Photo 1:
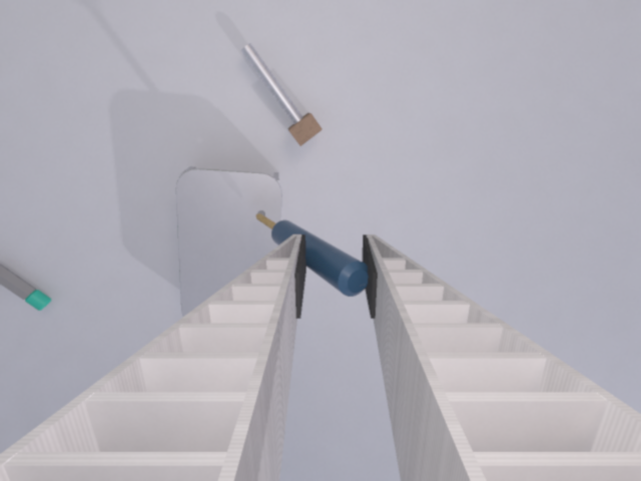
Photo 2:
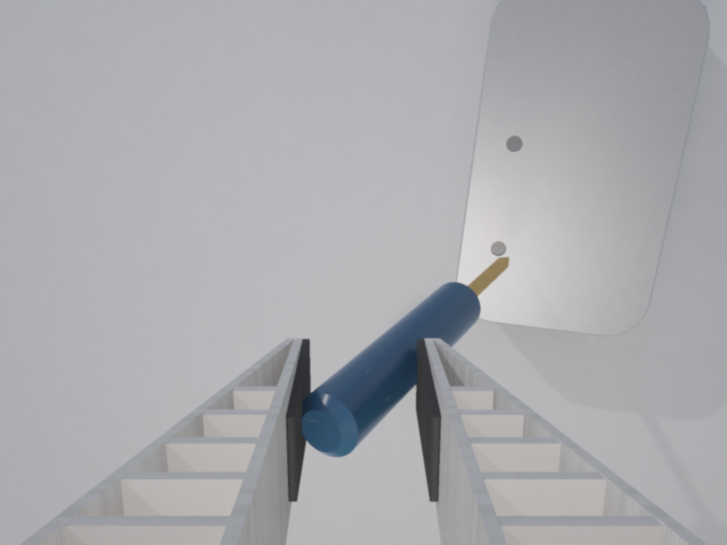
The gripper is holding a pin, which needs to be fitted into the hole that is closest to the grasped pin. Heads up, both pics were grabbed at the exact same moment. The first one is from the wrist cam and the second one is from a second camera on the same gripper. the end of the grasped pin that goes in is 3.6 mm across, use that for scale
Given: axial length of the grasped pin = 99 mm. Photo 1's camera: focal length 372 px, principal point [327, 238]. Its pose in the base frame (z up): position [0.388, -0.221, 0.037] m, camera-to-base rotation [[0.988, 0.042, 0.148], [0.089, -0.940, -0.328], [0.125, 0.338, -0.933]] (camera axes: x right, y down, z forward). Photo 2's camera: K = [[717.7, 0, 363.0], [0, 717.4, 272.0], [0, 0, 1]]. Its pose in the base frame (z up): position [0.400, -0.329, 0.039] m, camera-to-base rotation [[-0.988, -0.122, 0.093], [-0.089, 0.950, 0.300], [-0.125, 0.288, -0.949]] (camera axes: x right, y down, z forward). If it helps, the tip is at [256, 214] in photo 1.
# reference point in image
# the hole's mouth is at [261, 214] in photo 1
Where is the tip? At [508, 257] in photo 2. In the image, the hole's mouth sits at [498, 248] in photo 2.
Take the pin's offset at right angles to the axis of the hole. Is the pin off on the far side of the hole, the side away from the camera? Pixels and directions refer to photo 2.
Yes
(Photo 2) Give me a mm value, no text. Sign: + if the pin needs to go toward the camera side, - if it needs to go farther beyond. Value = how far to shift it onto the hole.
2
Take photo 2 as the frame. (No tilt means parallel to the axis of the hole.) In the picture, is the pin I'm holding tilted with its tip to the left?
No
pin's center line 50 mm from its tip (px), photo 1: [293, 239]
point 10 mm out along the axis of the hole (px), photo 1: [260, 219]
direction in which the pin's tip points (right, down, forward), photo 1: [-0.47, -0.26, 0.84]
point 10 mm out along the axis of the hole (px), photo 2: [500, 258]
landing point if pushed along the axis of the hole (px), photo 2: [507, 253]
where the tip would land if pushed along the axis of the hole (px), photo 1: [256, 212]
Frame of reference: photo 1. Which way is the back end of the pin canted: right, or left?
It's canted right.
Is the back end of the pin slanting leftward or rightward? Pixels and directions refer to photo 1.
It slants rightward.
